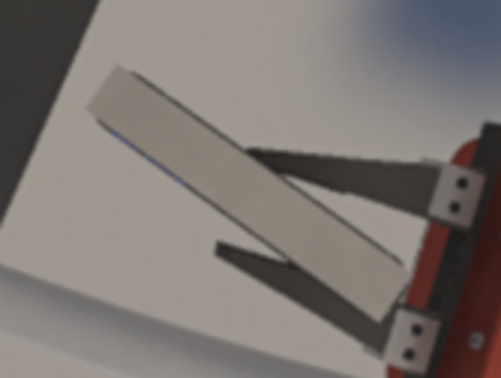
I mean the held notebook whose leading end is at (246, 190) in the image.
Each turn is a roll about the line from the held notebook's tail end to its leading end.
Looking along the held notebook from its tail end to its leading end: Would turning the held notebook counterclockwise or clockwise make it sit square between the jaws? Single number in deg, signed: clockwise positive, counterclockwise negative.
17.4
